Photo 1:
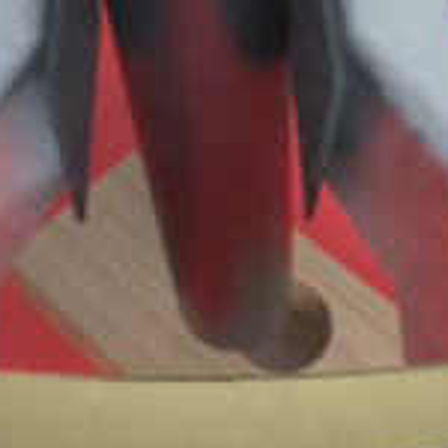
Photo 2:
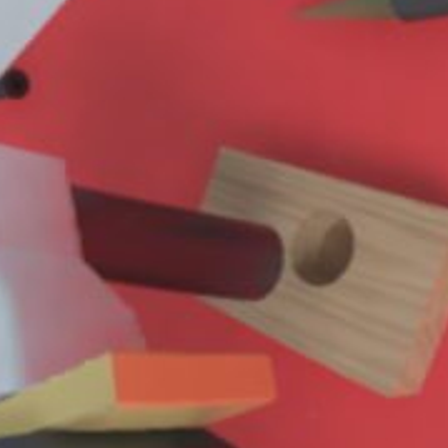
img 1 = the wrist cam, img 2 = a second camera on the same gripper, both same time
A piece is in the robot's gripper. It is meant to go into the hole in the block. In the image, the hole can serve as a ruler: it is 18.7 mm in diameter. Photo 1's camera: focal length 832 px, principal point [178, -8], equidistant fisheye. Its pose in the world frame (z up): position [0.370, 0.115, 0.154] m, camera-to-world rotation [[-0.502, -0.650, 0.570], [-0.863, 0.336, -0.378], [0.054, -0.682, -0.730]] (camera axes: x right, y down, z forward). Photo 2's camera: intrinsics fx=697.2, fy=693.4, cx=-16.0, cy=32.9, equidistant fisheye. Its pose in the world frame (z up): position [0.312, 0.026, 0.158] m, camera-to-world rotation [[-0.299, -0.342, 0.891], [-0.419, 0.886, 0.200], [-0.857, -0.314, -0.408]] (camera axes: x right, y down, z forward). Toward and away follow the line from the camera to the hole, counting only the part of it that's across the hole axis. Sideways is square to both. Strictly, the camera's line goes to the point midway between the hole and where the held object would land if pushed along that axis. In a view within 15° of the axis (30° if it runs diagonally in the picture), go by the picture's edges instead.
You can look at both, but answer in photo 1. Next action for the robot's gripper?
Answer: Swing the piece's back end 11° to the right, pivoting on its tip. Shift the piece 9 mm to the right and 4 mm further from the camera. Then slide it straight in.
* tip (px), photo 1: [235, 299]
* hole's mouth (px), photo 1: [280, 324]
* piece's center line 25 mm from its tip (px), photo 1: [225, 217]
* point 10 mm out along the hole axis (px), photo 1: [290, 303]
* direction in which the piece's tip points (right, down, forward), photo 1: [0.11, 0.74, 0.66]
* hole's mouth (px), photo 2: [321, 248]
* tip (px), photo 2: [257, 262]
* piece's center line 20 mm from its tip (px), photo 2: [188, 252]
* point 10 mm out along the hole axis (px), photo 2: [298, 243]
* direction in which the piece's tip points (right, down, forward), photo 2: [0.93, 0.28, 0.24]
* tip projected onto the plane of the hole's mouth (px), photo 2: [292, 268]
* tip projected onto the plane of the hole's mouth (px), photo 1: [226, 329]

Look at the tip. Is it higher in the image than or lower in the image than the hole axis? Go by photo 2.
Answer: lower

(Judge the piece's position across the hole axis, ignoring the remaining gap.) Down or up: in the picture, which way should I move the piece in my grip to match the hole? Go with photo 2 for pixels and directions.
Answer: up

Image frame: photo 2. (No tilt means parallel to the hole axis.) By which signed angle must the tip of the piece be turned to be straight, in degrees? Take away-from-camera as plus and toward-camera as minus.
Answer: +11°

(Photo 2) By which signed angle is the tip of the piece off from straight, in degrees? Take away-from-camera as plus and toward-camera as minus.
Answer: -11°
